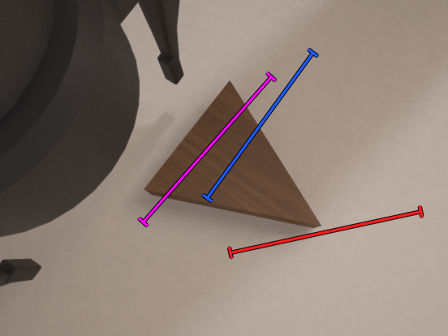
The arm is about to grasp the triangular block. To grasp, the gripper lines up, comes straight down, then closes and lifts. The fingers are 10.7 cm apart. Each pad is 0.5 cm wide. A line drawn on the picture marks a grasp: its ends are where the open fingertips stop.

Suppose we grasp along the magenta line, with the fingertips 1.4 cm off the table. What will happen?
It's held firmly, and lifts cleanly.
